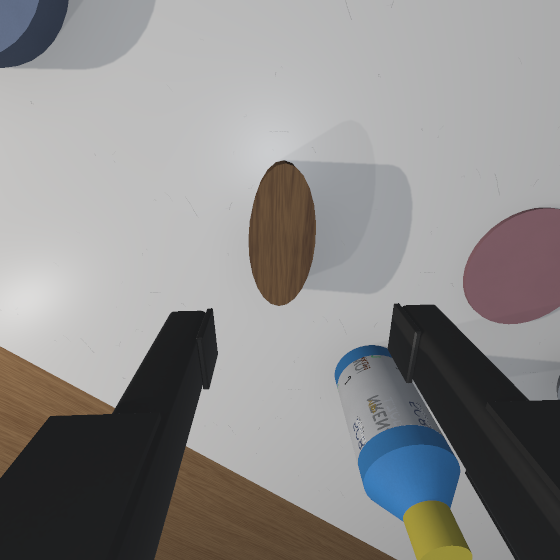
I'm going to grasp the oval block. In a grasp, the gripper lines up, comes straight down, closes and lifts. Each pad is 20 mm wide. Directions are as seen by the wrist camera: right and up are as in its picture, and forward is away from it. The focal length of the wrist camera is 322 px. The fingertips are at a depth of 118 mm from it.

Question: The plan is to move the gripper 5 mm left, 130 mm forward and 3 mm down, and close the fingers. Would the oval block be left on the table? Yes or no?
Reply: Yes
